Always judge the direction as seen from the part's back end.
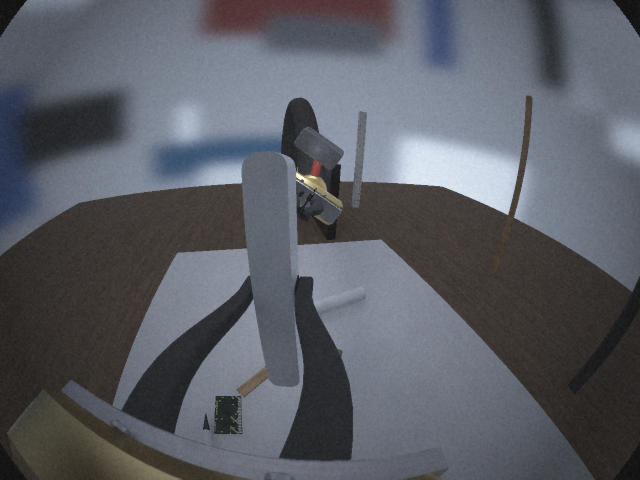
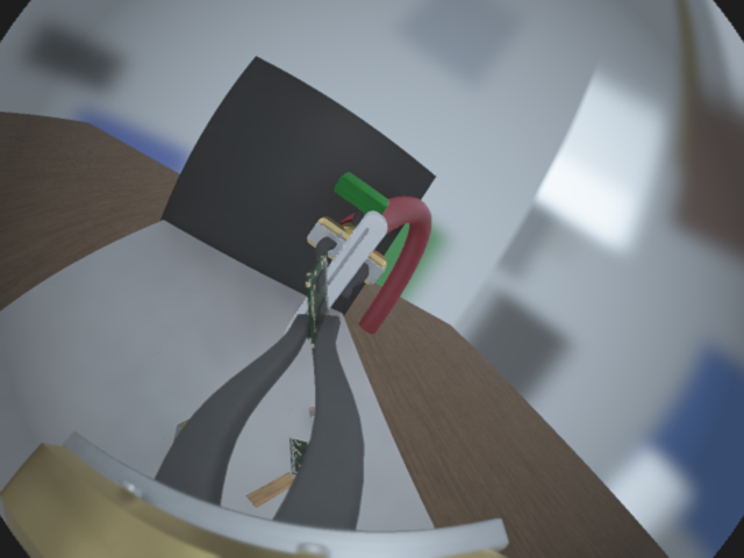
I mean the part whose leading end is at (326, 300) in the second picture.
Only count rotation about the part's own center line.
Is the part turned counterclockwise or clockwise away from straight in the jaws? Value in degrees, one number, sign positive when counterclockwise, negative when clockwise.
0.1
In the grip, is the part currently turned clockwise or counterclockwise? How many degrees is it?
0.1° counterclockwise
